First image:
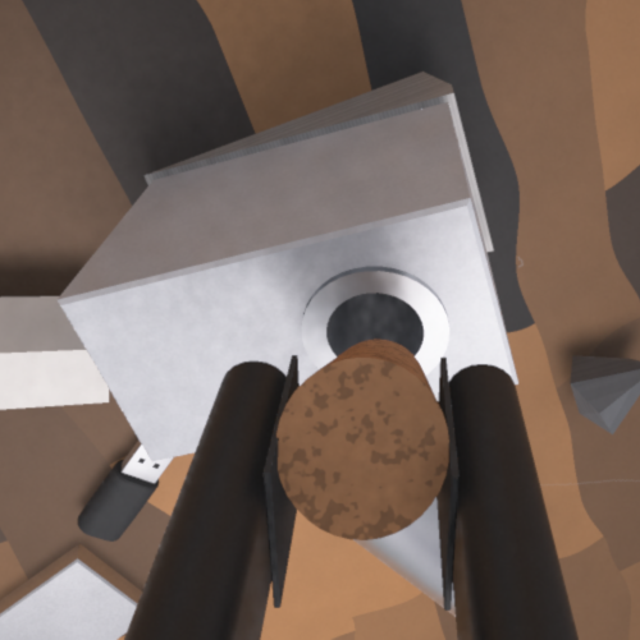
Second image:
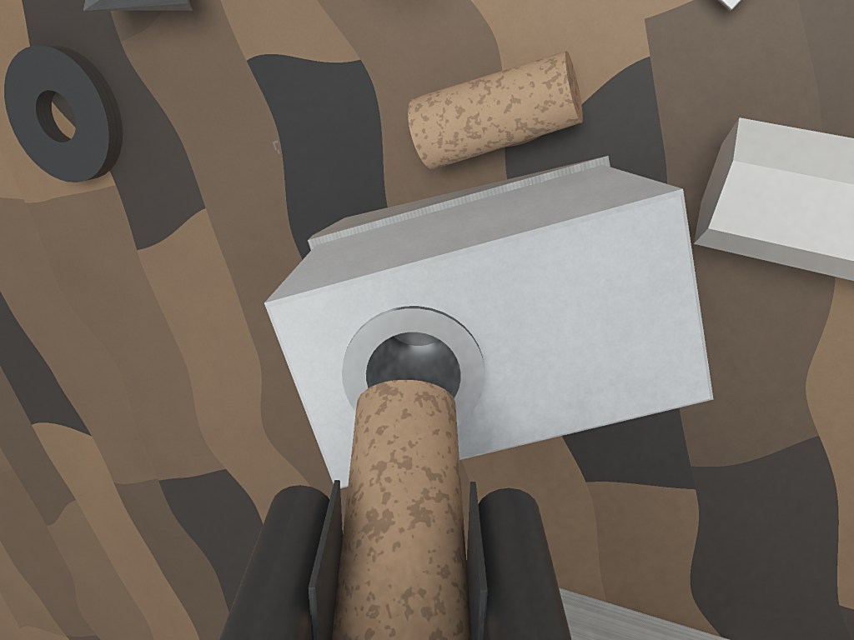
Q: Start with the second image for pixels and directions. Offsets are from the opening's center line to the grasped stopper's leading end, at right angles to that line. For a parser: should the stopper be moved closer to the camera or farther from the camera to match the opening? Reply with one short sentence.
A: It should be moved farther from the camera.
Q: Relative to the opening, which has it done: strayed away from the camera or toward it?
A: toward
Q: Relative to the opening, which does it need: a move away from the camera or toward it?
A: away
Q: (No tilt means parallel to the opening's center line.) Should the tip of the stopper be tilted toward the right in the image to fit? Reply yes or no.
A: yes
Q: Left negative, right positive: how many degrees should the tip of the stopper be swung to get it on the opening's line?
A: 3°
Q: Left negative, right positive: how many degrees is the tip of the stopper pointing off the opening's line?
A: -3°
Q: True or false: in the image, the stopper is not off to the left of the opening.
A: False
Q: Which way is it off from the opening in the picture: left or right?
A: Left
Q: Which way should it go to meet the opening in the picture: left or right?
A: Right
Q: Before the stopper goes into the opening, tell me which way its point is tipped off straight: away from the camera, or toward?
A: Toward
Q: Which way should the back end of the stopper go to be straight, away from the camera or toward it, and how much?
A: Toward the camera, 33 degrees.
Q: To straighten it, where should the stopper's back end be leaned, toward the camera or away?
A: It should be leaned toward the camera.
